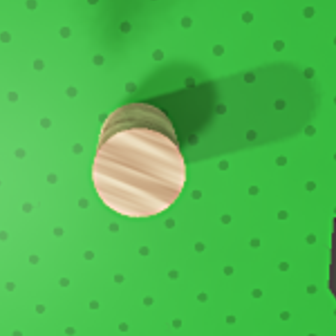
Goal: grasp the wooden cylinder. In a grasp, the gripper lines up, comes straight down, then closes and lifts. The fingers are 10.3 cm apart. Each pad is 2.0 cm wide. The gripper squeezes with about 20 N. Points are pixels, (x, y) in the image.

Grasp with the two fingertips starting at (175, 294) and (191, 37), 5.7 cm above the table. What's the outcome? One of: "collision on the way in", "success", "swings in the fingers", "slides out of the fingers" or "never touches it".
never touches it
